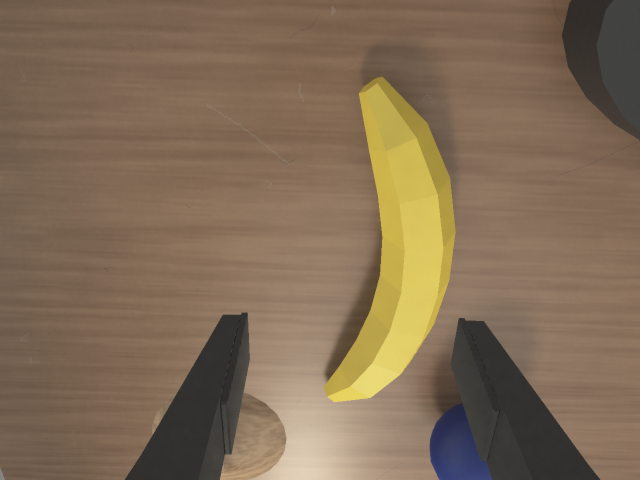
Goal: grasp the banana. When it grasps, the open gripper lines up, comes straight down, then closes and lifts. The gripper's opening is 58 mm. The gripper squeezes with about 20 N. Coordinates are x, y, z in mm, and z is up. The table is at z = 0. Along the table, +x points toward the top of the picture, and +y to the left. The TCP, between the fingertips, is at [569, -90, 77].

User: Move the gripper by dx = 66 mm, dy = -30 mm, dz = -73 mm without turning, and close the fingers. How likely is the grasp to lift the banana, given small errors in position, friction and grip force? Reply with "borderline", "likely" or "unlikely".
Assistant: unlikely

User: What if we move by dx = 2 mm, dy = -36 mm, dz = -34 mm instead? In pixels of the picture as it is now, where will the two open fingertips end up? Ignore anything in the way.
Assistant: [368, 269] and [539, 273]

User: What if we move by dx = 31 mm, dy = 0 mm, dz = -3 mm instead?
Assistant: [243, 234] and [465, 239]

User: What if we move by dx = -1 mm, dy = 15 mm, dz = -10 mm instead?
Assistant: [204, 318] and [397, 323]

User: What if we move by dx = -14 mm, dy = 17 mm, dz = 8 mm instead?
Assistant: [188, 394] and [393, 400]

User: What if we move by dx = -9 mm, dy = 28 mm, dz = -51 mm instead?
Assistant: [193, 269] and [346, 273]
